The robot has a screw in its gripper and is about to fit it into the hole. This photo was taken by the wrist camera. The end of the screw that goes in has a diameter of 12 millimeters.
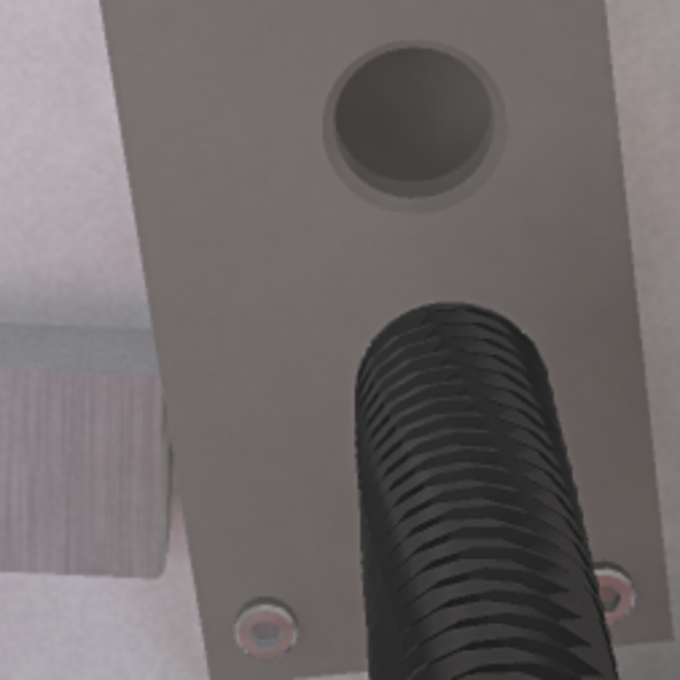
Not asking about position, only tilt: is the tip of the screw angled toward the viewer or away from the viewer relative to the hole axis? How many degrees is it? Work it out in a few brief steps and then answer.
Tip at (450, 387)
20 mm back along its center line: (476, 565)
If it were straight, that would be at (474, 565)
The difference has a component of 0.4 px away from the viewer
At about 17.31 px/mm, that's 0.4 / 17.31 = 0.0 mm
Its rear end leans asin(0.0 / 20) = 0° that way
=> 0 deg
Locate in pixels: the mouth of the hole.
(414, 127)
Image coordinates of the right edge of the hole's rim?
(494, 117)
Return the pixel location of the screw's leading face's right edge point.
(545, 376)
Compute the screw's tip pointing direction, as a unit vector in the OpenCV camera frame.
[0.04, -0.24, 0.97]
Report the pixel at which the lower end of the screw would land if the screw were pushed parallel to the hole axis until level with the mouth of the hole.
(415, 127)
